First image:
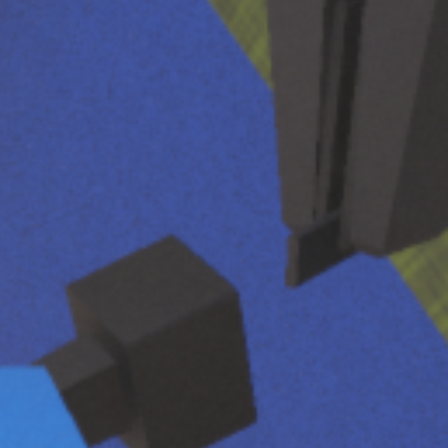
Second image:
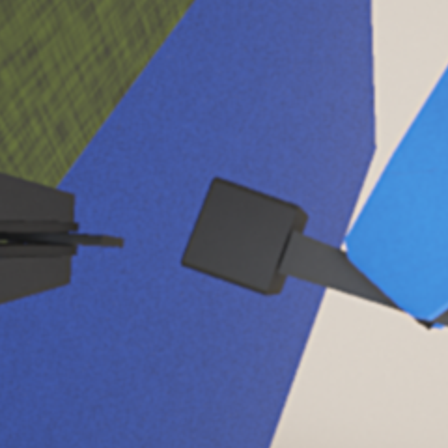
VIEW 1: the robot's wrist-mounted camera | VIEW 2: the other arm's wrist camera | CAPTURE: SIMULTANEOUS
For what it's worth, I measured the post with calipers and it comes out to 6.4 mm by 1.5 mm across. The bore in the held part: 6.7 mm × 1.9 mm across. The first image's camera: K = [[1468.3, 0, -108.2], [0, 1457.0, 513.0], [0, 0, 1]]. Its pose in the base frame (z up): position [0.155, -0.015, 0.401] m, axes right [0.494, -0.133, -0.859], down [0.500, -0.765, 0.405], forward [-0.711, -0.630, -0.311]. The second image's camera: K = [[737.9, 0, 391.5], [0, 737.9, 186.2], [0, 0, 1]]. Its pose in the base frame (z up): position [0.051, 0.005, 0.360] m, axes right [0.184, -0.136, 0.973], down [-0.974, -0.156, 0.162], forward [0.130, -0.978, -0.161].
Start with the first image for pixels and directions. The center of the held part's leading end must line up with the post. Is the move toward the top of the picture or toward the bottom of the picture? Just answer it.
up
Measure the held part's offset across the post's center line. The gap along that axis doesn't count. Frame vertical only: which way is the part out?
Toward the bottom
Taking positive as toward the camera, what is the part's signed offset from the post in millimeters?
+2.3 mm
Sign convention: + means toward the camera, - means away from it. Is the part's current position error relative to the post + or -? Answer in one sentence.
The error is +.
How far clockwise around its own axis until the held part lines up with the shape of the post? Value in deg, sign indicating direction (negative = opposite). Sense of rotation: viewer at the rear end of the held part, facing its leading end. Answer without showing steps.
0
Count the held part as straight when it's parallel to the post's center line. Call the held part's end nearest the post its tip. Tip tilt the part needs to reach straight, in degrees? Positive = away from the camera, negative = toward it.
+19°
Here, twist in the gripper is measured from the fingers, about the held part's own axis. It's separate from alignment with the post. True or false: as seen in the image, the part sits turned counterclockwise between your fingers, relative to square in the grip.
True
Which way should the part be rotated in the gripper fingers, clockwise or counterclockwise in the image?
Clockwise
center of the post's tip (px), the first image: [291, 262]
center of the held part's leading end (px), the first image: [215, 328]
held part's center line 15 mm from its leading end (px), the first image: [87, 392]
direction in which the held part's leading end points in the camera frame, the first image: [0.89, -0.45, 0.09]
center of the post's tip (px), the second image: [113, 241]
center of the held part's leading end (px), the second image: [210, 224]
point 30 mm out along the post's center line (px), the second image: [306, 250]
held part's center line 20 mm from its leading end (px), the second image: [337, 269]
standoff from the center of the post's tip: 15.0 mm
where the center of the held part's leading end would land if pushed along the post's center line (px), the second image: [116, 220]
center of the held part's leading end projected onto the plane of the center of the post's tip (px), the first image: [314, 272]
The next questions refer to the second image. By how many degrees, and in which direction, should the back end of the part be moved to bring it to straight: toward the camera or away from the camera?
10°, toward the camera
